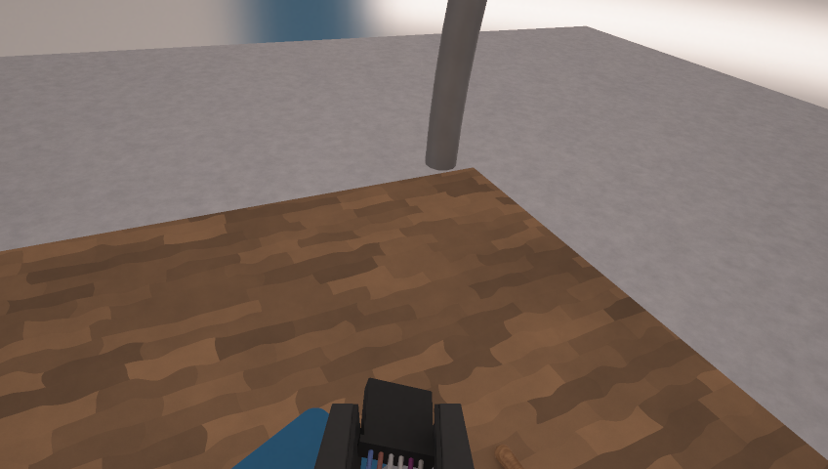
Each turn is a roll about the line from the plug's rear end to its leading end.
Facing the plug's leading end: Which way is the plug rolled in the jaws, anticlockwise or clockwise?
Anticlockwise

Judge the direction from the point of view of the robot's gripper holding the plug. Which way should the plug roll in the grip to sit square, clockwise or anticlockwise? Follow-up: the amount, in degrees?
Anticlockwise, 18 degrees

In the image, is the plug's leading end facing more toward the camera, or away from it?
Away

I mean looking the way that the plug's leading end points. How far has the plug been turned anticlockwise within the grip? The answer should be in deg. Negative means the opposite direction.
-18

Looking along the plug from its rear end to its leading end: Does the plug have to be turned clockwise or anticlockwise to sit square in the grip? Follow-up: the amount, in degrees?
Anticlockwise, 18 degrees
